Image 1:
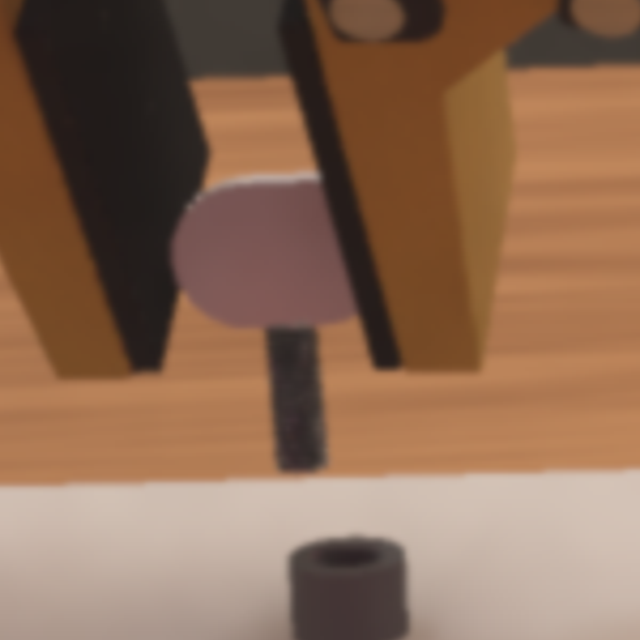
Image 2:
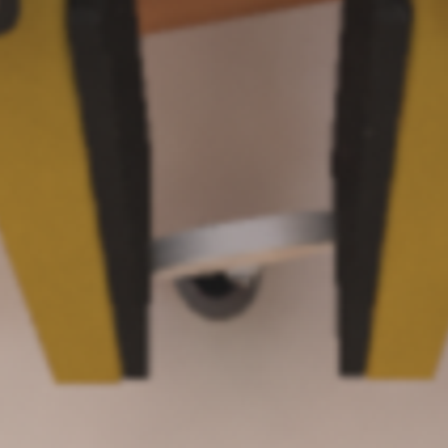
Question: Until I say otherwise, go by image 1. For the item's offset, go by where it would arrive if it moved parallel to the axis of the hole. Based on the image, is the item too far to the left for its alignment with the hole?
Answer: Yes
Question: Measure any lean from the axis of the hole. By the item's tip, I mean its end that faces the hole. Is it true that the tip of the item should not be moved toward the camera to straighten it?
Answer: Yes
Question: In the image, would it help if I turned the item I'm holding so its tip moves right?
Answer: No
